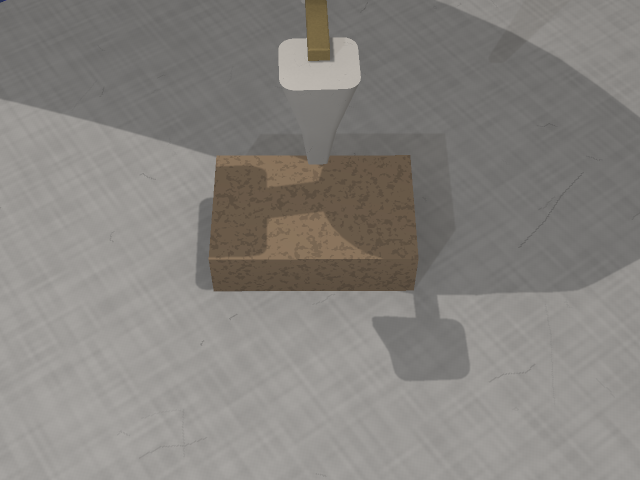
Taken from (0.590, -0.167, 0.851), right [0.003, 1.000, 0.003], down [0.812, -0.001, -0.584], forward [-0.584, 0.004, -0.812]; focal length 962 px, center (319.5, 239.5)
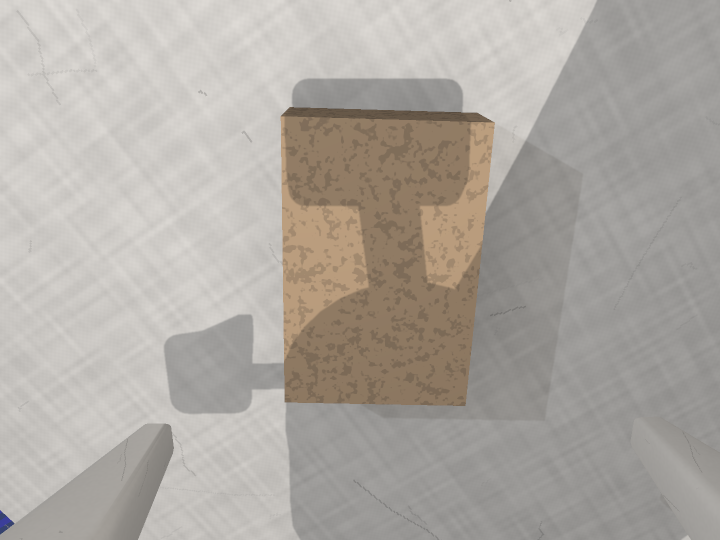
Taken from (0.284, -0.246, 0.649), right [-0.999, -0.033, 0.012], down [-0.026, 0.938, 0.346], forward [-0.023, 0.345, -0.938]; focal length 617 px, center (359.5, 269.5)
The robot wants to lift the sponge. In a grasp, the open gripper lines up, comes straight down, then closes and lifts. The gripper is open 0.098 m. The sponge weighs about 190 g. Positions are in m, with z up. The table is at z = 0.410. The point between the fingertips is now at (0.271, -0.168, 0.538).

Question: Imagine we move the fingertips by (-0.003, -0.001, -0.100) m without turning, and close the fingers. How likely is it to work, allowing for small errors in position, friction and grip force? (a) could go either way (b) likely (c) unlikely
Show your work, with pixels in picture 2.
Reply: Open fingertips: (255, 268) and (524, 265)
Their height above the table: 0.027 m
Way in: clear.
The fingers overlap it by 0.003 m from their tips.
Width at the pads: 0.070 m
Once gripped, the pads press on it head-on.
Weight: about 190 g
Center of mass: (379, 259), 0.001 m horizontally from the middle of where it's gripped
The pads can hold that.
Answer: b

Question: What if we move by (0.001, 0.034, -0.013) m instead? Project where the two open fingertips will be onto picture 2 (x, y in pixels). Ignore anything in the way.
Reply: (192, 519) and (580, 513)

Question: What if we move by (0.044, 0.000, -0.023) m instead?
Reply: (17, 377) and (415, 371)

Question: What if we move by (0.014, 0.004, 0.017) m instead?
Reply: (76, 508) and (593, 500)

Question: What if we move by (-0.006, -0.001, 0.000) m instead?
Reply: (202, 432) and (662, 426)

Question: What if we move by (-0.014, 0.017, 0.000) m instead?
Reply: (240, 502) and (679, 496)

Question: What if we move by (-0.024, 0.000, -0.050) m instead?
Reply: (303, 334) and (640, 330)
